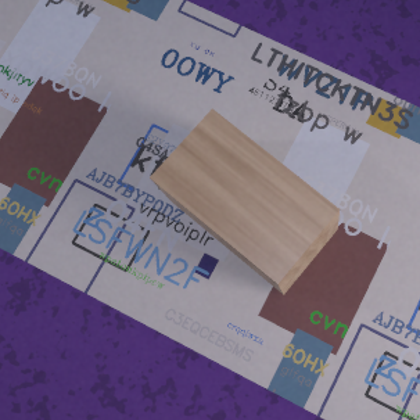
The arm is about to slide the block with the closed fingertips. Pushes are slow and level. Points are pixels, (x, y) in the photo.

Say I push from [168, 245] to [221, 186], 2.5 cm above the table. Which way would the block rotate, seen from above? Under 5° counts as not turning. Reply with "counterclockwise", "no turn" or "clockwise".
clockwise
